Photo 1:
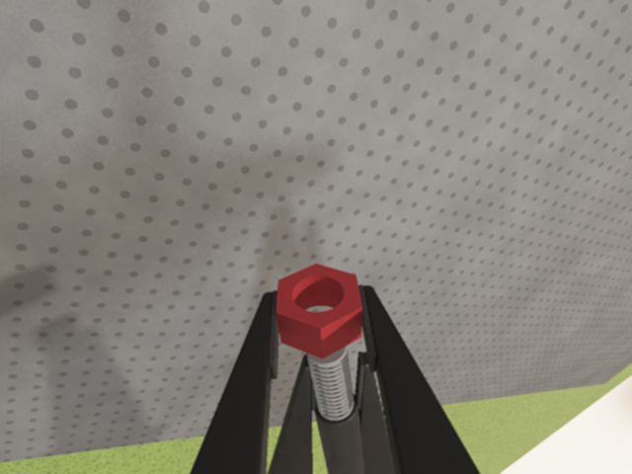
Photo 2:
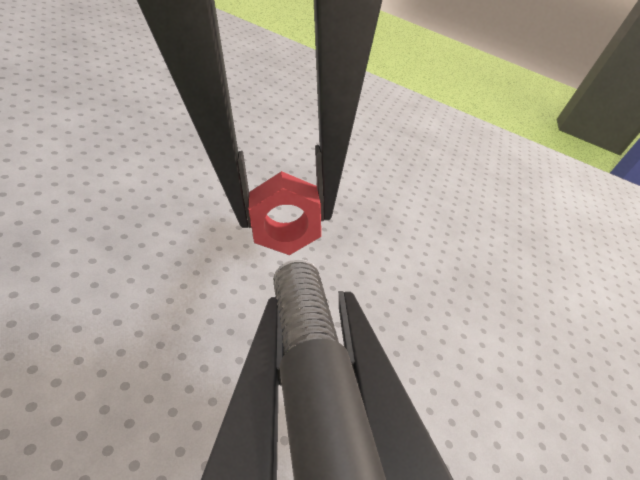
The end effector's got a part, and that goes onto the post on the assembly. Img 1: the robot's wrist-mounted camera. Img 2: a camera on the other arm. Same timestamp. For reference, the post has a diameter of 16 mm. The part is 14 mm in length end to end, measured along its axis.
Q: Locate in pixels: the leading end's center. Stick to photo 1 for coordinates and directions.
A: (320, 323)
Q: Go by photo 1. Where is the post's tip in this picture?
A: (326, 347)
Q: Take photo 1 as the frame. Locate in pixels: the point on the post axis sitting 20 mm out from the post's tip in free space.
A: (319, 309)
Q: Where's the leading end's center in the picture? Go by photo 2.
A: (286, 223)
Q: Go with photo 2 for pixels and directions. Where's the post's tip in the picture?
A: (296, 276)
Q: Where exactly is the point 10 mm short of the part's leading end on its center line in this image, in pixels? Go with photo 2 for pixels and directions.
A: (285, 210)
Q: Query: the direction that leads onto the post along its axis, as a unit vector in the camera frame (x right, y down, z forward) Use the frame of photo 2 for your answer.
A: [0.18, 0.56, -0.81]
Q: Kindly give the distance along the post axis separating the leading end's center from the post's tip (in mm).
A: 21.3 mm
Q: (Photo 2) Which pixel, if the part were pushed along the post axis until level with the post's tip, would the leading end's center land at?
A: (293, 258)
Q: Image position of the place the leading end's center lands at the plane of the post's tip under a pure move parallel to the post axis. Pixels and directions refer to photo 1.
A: (327, 364)
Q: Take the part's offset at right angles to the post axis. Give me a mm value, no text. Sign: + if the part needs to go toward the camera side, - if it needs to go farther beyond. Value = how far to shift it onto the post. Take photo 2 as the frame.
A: -7.7
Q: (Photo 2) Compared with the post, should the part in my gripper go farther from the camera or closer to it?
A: It should go farther from the camera.
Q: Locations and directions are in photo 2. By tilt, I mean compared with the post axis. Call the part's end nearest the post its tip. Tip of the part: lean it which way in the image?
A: Right
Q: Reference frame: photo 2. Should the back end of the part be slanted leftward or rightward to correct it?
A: It should be slanted leftward.
